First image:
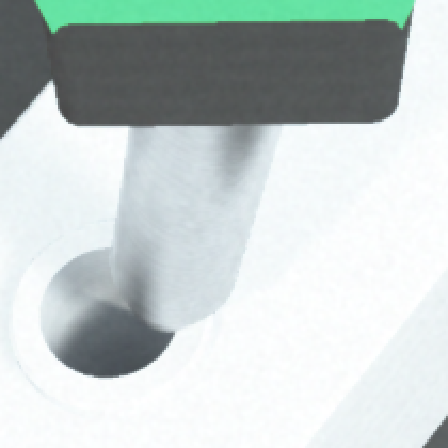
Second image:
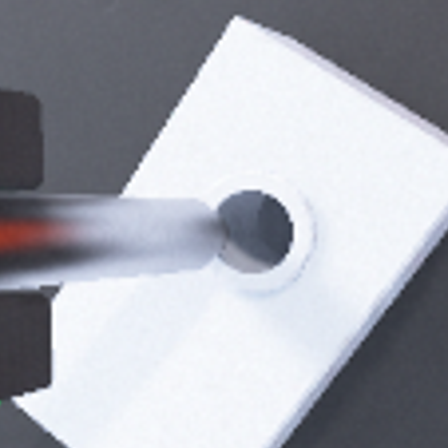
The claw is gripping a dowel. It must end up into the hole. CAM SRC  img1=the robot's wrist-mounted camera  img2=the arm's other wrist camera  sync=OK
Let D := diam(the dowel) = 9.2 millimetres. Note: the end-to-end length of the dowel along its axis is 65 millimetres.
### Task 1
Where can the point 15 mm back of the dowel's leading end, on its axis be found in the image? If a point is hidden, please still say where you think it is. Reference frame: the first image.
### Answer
[187, 203]

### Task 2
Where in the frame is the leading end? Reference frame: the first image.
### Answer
[167, 296]

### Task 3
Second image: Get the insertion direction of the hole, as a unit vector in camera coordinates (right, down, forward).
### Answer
[0.48, -0.07, 0.87]

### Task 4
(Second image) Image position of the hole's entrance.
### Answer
[250, 232]

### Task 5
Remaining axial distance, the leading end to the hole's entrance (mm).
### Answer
3 mm

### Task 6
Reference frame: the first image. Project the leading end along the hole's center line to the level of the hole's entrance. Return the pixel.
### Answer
[170, 312]

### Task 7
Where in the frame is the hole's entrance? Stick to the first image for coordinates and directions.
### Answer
[109, 312]

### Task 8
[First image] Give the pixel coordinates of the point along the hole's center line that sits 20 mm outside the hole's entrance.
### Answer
[68, 173]

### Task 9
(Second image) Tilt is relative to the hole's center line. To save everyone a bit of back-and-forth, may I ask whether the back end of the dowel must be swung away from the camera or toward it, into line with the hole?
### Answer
Toward

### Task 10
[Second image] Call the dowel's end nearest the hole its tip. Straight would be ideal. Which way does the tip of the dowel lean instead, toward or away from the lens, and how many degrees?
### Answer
Toward the lens, 11°

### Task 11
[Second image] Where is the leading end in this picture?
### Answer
[209, 233]

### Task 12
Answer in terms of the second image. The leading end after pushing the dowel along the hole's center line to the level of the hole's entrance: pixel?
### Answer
[214, 232]

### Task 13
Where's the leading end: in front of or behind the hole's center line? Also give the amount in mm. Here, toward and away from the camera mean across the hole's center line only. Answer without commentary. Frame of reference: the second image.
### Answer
5 mm behind

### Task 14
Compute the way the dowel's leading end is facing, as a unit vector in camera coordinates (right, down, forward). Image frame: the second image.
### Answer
[0.65, -0.02, 0.76]

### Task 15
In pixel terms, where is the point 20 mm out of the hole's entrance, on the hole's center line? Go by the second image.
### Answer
[205, 243]

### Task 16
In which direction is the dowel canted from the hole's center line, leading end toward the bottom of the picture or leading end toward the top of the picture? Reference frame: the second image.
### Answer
Down
